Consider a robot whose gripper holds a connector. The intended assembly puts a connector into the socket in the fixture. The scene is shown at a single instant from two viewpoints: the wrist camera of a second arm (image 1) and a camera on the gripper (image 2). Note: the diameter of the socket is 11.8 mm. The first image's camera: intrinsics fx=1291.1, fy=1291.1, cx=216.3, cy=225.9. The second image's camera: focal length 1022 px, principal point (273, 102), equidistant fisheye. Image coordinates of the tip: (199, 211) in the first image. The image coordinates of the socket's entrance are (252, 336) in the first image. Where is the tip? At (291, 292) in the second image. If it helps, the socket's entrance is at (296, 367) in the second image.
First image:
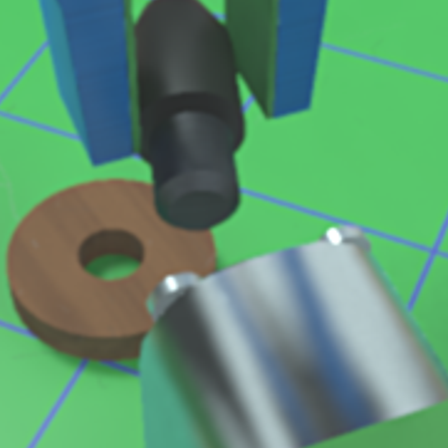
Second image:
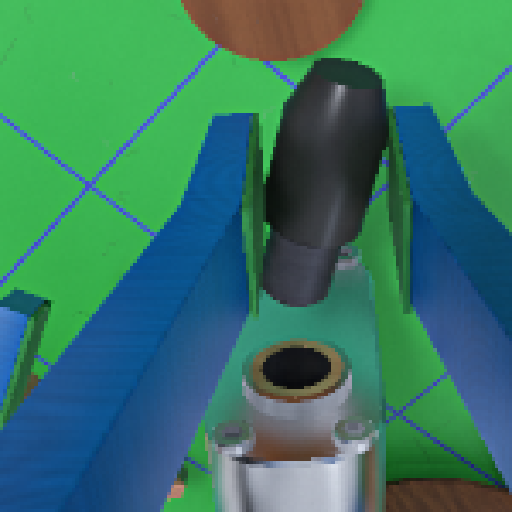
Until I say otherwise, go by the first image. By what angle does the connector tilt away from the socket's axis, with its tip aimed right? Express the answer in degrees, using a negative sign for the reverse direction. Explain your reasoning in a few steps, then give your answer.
Tip at (199, 211)
30 mm back along its center line: (178, 55)
If it were straight, that would be at (124, 67)
The difference has a component of 53.9 px right
At about 7.03 px/mm, that's 53.9 / 7.03 = 7.7 mm
Its rear end leans asin(7.7 / 30) = 15° that way, so its tip points left
Answer: -15
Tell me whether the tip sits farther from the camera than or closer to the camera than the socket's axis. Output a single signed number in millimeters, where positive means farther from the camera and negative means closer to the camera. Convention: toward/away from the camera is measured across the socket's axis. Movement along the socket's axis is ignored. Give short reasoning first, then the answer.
The first image: tip at (199, 211), socket at (252, 336)
The second image: tip at (291, 292), socket at (296, 367)
Let g be the gap along the axis, d the offset away from the first image's camera, and s the offset to the right in the first image
s ≈ 1.3 mm
In the first image it looks 17.2 mm out along the axis: 0.83 g - 0.56 d = 17.2
In the second image it looks 11.9 mm out along the axis: 0.79 g + 0.58 d - 0.21 s = 11.9
Solving: g = 18.2 mm, d = -3.8 mm
Answer: -3.8
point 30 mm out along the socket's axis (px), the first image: (167, 171)
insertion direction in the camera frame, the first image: [0.36, 0.69, -0.63]
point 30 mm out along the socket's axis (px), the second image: (286, 214)
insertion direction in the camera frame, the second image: [0.06, 0.92, 0.39]
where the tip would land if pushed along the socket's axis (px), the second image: (296, 381)
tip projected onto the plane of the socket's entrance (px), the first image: (253, 315)
